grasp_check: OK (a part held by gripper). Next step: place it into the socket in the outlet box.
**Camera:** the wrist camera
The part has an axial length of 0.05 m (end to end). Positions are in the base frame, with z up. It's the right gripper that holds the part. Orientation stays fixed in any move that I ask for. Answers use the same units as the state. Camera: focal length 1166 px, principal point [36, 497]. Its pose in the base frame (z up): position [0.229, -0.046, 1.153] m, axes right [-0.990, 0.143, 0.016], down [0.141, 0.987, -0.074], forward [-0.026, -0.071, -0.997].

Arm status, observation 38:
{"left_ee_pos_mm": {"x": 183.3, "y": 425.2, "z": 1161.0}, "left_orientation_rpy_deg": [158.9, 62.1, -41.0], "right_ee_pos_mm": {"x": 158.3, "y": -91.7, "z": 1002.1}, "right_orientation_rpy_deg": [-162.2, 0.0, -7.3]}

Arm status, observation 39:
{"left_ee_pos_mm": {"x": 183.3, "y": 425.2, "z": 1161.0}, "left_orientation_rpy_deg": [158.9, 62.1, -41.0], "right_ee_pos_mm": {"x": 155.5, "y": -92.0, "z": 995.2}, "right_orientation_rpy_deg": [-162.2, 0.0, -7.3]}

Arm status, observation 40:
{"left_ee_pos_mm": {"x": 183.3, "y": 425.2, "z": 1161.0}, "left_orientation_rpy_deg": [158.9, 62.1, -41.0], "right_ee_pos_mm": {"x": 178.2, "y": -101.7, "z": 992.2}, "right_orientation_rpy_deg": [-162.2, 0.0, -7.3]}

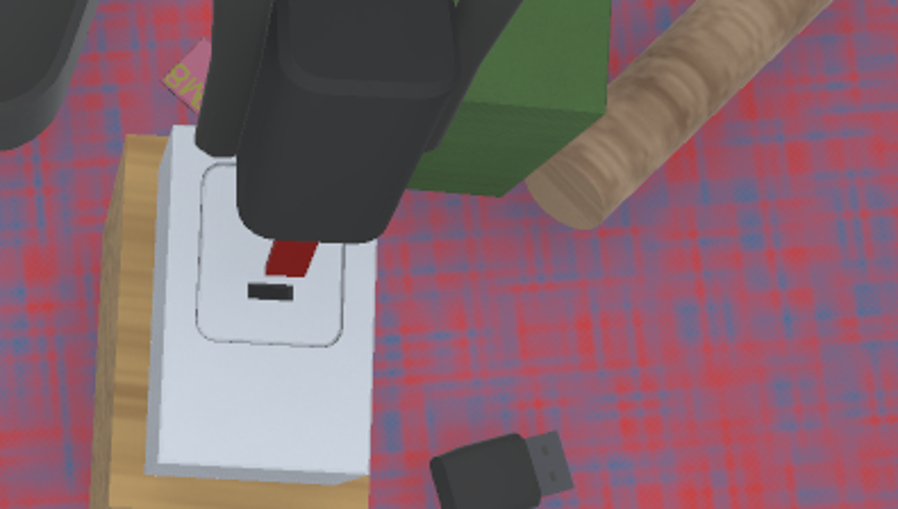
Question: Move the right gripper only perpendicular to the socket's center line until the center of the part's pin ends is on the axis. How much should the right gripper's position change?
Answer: {"x": -0.1, "y": 0.0, "z": 0.0}
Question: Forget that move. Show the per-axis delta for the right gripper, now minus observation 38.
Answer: {"x": 19.9, "y": -10.0, "z": -9.9}
